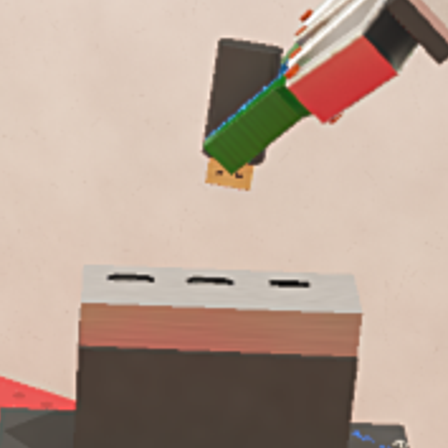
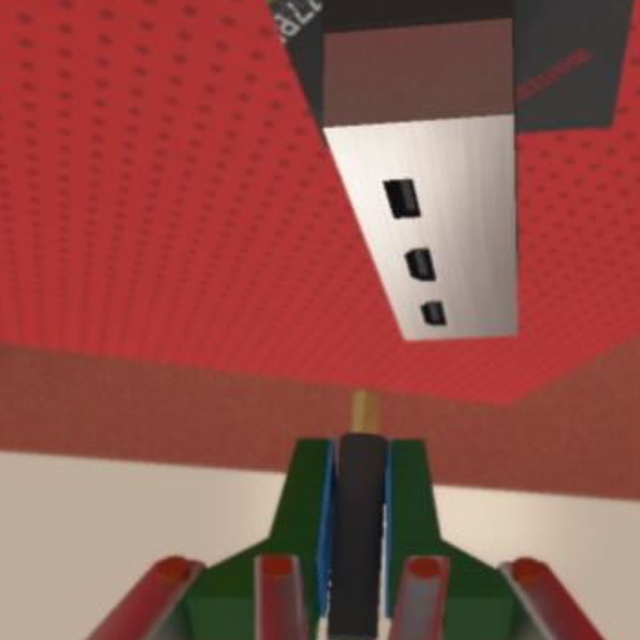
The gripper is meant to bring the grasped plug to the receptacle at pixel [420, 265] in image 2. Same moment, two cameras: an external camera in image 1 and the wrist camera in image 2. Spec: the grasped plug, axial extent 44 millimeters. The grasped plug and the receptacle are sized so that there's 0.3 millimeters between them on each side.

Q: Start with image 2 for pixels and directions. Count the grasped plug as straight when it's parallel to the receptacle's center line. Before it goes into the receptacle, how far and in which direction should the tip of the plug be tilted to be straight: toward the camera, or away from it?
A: 4° toward the camera
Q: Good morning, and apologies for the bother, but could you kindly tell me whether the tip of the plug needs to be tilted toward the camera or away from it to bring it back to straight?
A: Toward
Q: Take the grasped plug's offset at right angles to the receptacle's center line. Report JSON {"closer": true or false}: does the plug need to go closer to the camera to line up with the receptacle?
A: {"closer": false}
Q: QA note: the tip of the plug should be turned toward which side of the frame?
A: Left
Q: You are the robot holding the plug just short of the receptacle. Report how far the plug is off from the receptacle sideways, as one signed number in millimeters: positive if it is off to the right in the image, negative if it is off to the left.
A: -10 mm
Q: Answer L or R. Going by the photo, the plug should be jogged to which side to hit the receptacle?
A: R
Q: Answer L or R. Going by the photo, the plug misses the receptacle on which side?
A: L
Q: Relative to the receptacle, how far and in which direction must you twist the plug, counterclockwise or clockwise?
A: Twist it 13° counterclockwise.
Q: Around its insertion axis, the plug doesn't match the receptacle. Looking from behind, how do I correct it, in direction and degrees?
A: Counter-clockwise by 13°
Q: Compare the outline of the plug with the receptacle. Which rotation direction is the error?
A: Clockwise
